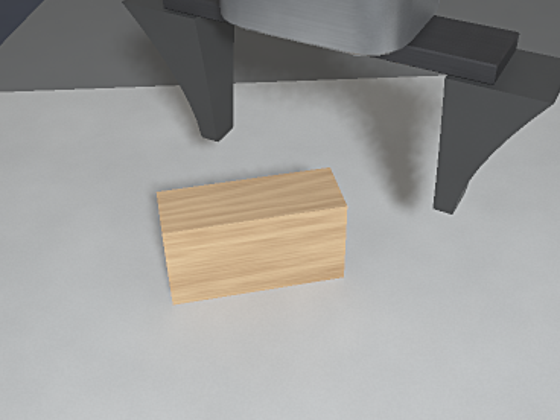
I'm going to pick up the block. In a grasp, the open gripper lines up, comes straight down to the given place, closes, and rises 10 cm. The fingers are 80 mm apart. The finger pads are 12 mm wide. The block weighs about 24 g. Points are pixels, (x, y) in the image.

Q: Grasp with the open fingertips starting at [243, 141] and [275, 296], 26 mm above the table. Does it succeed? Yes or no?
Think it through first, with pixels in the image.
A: Way in: clear.
The fingers overlap it by 6 mm from their tips.
Width at the pads: 21 mm
Once gripped, the pads press on it head-on.
Weight: about 24 g
Center of mass: [252, 235], 3 mm horizontally from the middle of where it's gripped
The pads can hold that.
Answer: Yes
